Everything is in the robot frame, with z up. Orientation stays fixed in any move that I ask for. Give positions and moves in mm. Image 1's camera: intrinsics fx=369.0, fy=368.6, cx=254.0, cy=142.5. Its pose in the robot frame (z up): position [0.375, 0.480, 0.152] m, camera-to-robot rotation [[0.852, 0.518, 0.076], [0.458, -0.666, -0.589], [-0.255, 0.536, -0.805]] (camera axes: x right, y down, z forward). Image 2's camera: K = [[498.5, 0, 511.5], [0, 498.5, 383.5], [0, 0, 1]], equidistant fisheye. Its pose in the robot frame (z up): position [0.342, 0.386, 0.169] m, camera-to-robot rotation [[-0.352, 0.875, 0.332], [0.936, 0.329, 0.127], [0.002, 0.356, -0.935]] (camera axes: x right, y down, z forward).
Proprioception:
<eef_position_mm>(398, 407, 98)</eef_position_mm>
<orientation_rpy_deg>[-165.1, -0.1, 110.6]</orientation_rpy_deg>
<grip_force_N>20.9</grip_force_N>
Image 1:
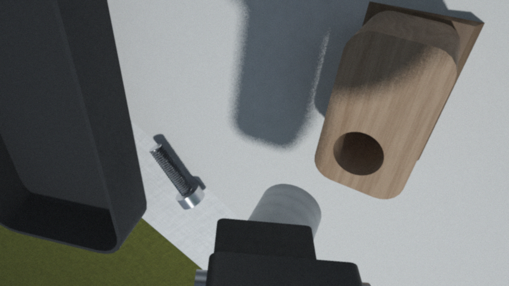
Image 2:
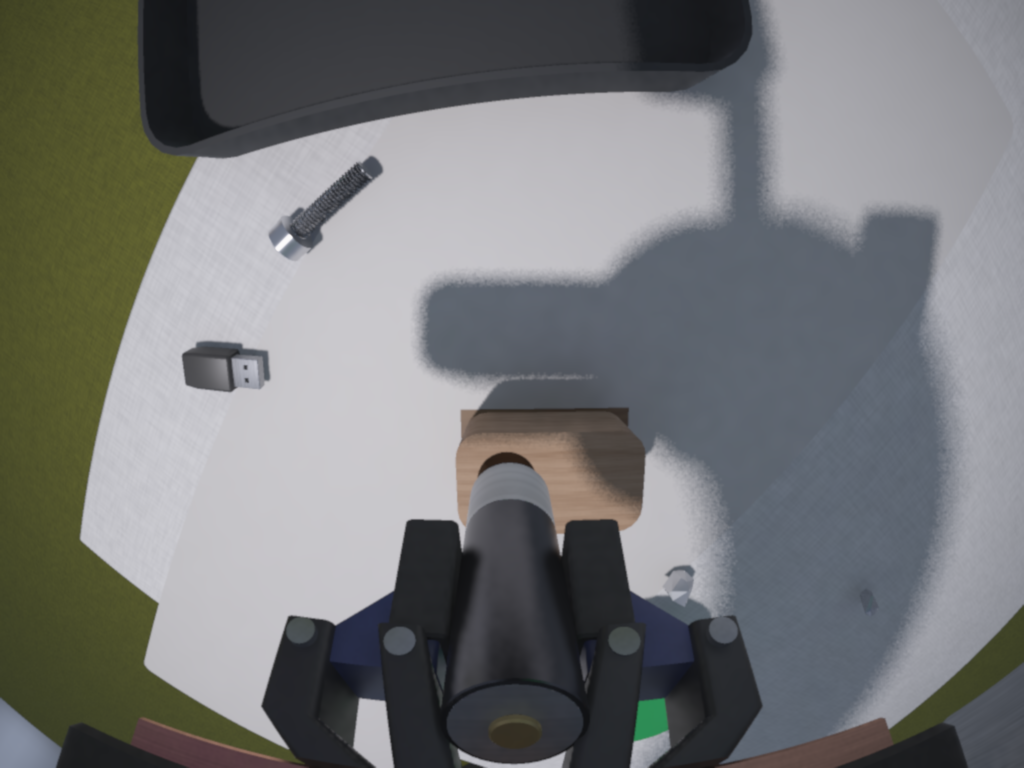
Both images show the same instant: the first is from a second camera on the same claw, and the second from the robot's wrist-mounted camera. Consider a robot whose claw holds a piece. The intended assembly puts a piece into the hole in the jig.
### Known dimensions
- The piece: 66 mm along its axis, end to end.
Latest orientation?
[-165.1, -0.1, 110.6]
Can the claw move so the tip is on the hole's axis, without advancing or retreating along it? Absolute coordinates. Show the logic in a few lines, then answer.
Now at (398, 407, 98)
Move by (10, 2, 2)
x: 398 + 10 = 408
y: 407 + 2 = 409
z: 98 + 2 = 100
Answer: (408, 409, 100)
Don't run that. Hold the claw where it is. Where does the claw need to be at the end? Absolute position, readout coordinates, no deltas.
(398, 407, 98)
